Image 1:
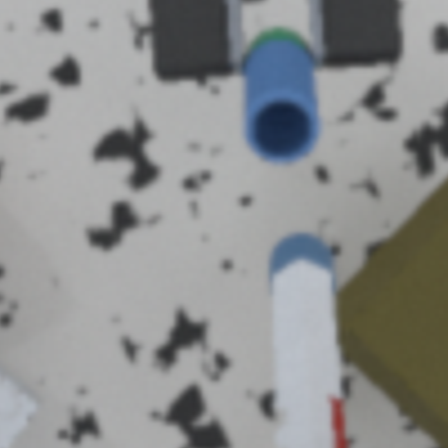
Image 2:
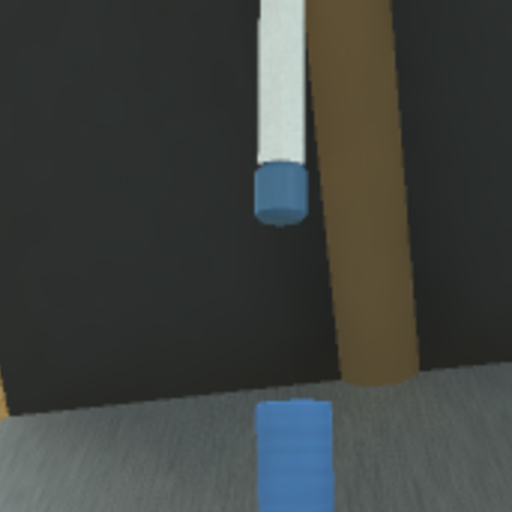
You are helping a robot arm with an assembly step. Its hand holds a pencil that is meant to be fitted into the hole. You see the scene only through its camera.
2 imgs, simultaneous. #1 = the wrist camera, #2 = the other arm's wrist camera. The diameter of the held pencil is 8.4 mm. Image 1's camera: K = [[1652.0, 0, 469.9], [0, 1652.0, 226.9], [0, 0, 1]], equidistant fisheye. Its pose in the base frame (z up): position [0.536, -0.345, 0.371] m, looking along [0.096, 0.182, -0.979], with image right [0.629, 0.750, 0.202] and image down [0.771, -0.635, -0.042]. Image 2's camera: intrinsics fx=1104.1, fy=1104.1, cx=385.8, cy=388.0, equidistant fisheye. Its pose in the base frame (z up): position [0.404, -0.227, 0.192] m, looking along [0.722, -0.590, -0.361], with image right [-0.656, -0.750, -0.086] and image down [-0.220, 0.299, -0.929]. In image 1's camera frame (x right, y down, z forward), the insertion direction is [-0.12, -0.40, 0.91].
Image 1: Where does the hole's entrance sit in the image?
(281, 129)
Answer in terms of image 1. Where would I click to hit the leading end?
(301, 259)
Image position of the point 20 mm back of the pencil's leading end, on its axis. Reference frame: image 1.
(305, 328)
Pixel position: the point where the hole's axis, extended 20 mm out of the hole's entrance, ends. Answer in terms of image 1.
(284, 180)
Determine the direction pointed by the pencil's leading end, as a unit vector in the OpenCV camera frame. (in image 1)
[-0.12, -0.40, 0.91]
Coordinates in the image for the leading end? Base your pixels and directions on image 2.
(280, 220)
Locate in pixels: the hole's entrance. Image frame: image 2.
(293, 403)
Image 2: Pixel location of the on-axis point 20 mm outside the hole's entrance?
(291, 270)
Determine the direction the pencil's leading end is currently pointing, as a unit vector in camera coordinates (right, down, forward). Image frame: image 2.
[0.02, 1.00, -0.09]
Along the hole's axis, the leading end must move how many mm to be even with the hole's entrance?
29.6 mm
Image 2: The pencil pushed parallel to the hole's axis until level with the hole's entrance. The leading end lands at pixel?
(283, 406)
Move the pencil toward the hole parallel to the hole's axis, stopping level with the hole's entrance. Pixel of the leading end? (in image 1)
(295, 175)
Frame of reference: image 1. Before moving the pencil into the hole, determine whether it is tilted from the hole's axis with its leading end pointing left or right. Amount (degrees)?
0°
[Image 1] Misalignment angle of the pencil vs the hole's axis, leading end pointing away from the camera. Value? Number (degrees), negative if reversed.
0
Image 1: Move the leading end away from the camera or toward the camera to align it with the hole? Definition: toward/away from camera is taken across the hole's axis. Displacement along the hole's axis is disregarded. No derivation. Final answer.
Toward
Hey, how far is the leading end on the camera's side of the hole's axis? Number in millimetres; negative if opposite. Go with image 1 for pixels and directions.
-7.4
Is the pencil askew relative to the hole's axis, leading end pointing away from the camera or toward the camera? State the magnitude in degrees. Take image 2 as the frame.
0°
